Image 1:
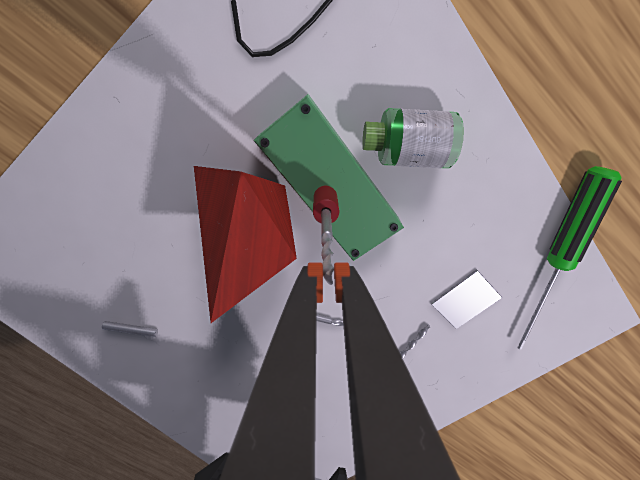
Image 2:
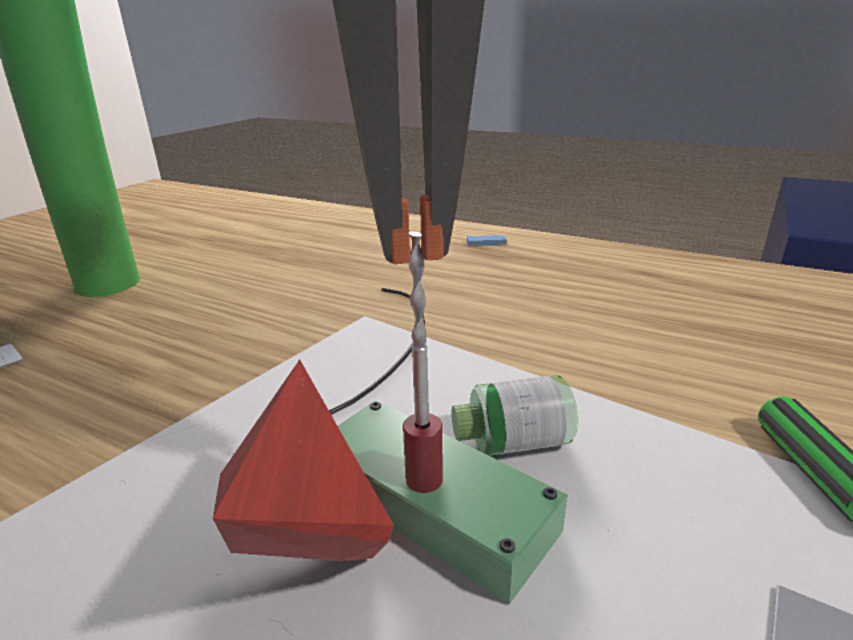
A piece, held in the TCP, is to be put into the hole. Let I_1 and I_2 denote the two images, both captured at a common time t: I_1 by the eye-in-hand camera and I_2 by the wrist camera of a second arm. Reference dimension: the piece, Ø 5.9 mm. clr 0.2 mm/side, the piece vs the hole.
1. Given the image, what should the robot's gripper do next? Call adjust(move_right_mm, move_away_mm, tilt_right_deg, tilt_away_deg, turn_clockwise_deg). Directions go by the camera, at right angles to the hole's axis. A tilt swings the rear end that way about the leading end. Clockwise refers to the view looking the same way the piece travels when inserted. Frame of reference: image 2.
adjust(0.0, 0.2, 0, 0, 0)
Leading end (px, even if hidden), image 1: (326, 213)
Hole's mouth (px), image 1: (326, 212)
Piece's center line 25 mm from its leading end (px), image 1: (326, 228)
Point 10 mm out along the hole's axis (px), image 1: (326, 218)
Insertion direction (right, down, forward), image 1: [0.00, -0.42, 0.91]
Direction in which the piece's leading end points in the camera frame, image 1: [0.00, -0.41, 0.91]
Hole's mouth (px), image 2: (422, 424)
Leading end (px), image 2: (422, 421)
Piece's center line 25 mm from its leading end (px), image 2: (420, 370)
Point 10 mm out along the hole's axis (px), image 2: (421, 404)
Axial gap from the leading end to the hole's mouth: 1.3 mm
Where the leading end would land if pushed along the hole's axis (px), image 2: (422, 424)
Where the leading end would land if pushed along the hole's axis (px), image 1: (325, 212)
